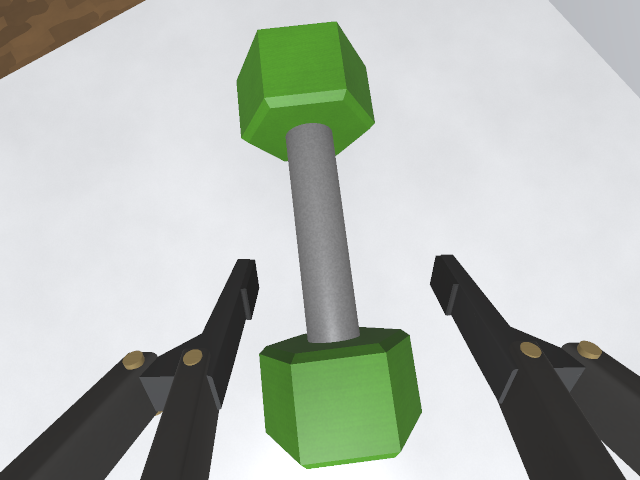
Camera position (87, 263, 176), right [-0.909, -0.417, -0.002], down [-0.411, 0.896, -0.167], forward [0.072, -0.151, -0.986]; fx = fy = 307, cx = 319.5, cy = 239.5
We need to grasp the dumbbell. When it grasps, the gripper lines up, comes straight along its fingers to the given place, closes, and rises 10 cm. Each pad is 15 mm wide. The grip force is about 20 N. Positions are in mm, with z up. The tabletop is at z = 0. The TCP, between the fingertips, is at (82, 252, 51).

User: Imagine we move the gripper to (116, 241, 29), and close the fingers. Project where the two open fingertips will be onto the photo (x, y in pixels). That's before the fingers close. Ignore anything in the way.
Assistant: (214, 228) and (359, 224)

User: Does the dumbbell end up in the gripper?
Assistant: Yes

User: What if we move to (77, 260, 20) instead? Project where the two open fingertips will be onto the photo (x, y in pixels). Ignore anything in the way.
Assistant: (272, 296) and (414, 293)

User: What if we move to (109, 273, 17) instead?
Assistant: (205, 293) and (344, 290)

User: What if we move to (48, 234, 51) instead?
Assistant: (351, 269) and (525, 265)
